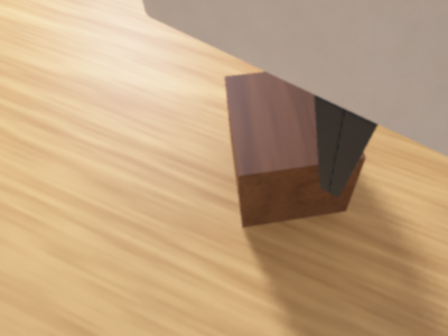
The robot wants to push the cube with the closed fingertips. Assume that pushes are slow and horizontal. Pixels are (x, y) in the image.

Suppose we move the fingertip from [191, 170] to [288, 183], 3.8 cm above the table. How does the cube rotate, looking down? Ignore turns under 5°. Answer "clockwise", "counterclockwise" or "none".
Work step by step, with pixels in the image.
In the image, it goes mostly right.
The center of mass is at [287, 146]. Projected to the push's height, it's at [288, 137].
The push's line passes below the center of mass.
Pushing right, below the center of mass, turns it counterclockwise.
Answer: counterclockwise
